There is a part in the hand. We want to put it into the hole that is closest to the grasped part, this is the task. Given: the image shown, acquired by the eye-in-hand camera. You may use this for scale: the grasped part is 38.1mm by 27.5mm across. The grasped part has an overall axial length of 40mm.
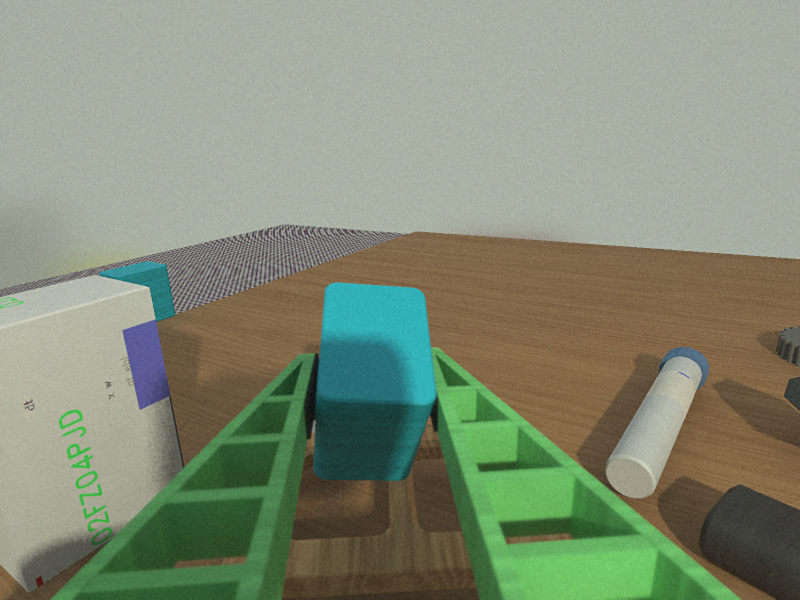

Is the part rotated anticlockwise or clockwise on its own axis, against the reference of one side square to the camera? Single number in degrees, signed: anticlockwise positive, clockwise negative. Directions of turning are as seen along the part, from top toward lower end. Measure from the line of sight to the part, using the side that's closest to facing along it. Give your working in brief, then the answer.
Across its lower end, its midline runs from (318, 419) to (405, 422)
Square to the camera, that would run from (319, 413) to (405, 427)
So it's rolled about 8° anticlockwise
=> 8
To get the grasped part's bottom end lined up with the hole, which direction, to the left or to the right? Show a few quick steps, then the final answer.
Lower end at (362, 420), hole at (341, 485)
Gap along the axis ≈ 20.8 mm
Pushed straight in, it lands at (366, 478)
Its miss has a component of 25.5 px to the right
Scale that way ≈ 3.2 px/mm
Offset = 25.5 / 3.2 = 8.0 mm
=> left
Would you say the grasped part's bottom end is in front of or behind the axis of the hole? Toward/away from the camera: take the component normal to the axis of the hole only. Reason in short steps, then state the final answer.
Lower end at (362, 420), hole at (341, 485)
Gap along the axis ≈ 20.8 mm
Pushed straight in, it lands at (366, 478)
Its miss has a component of 3.9 px away from the viewer
Scale that way ≈ 2.04 px/mm
Offset = 3.9 / 2.04 = 1.9 mm
=> behind
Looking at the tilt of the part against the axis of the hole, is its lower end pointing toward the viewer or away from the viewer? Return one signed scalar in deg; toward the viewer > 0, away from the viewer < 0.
-28
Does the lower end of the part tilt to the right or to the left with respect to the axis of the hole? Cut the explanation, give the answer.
left
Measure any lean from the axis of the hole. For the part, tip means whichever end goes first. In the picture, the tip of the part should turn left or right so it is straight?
right
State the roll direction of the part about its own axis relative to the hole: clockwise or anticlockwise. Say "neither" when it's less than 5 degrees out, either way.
neither
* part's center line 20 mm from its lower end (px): (368, 382)
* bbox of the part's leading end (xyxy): [314, 369, 408, 480]
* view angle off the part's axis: 31 degrees
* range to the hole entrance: 16.9 cm
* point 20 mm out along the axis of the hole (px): (336, 429)
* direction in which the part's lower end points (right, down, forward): [-0.14, 0.70, 0.70]
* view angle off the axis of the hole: 53 degrees
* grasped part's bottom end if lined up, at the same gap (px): (336, 426)
